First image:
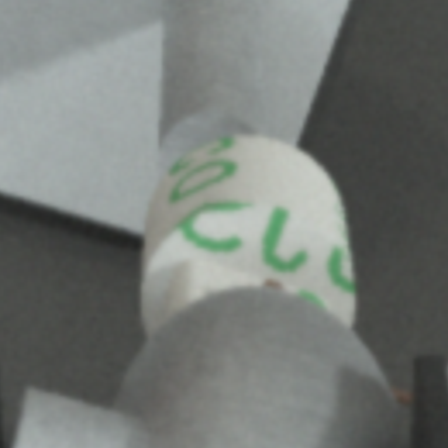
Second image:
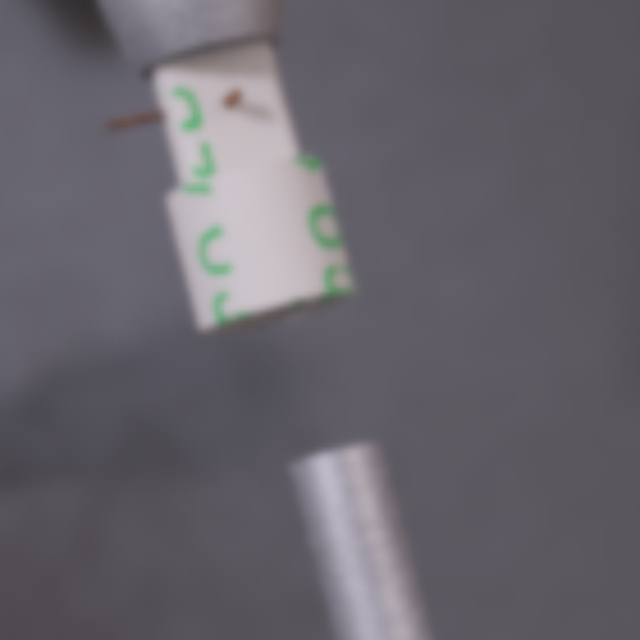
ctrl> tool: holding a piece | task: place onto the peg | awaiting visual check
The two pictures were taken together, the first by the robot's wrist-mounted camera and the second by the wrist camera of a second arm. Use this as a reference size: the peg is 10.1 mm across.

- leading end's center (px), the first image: (244, 230)
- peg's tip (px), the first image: (211, 164)
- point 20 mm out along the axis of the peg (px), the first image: (213, 251)
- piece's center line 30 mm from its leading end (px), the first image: (251, 386)
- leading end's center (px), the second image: (278, 314)
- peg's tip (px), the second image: (335, 453)
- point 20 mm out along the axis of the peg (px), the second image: (288, 275)
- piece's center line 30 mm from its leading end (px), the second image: (209, 52)
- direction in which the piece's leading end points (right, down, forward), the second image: [0.24, 0.96, -0.14]
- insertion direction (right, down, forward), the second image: [0.24, 0.96, -0.14]
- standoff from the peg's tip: 15.9 mm
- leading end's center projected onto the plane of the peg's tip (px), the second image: (315, 457)
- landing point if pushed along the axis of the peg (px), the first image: (241, 162)
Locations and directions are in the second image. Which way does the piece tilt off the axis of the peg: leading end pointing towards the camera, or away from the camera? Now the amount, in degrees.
0.0°
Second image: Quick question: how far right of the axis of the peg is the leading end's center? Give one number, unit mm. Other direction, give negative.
-2.1
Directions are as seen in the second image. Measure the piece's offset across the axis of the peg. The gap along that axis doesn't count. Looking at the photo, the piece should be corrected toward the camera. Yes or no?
No
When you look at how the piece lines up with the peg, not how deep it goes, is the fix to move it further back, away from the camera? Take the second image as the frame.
Yes
